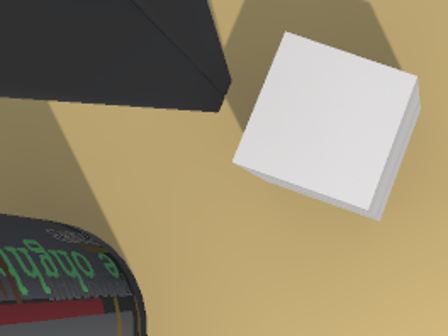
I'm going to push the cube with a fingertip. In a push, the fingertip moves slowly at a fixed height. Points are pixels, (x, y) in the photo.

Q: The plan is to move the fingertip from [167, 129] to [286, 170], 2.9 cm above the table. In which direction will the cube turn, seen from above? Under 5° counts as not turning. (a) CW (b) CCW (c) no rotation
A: b
